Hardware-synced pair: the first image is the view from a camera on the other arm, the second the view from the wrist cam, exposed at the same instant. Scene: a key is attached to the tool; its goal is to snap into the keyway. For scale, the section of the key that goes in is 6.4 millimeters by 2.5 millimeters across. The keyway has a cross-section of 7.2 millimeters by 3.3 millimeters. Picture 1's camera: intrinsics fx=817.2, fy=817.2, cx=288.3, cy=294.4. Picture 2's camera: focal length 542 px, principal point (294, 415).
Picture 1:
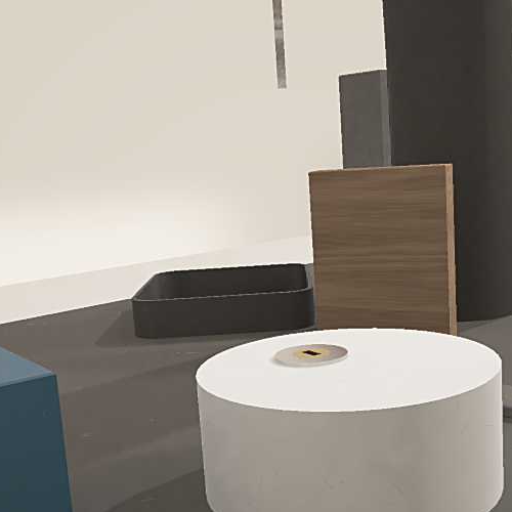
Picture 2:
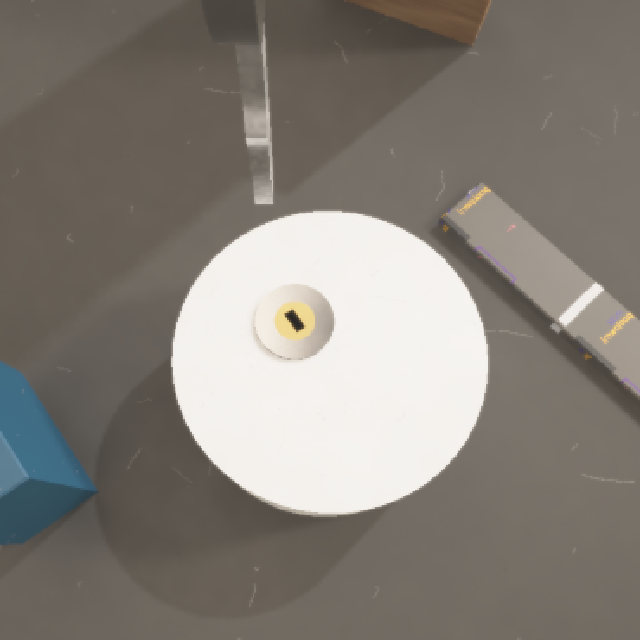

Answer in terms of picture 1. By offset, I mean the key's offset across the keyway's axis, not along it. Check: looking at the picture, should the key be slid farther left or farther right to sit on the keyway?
Farther right

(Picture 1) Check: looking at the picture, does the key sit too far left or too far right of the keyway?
Too far left

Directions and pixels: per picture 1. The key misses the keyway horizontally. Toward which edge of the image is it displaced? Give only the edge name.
left

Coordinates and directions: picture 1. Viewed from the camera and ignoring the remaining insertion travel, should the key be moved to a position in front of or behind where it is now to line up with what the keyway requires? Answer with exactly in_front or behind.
behind

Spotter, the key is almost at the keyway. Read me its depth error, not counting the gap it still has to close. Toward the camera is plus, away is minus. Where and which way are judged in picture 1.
+14.8 mm

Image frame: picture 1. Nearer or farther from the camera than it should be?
nearer
